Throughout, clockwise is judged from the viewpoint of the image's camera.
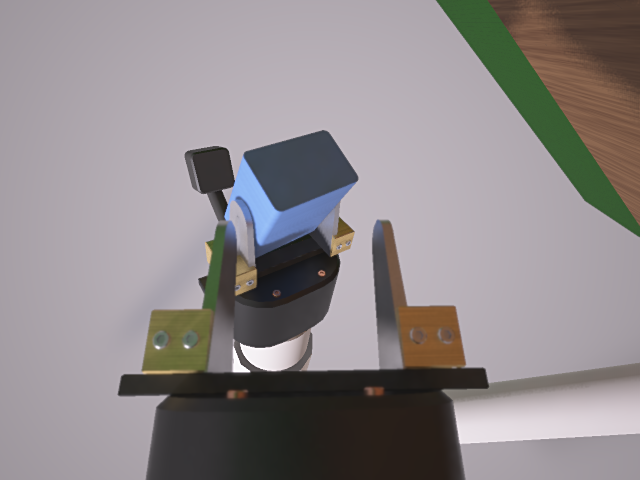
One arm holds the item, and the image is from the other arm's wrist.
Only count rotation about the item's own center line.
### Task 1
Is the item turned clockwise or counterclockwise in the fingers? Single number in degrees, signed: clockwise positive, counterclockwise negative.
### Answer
-5
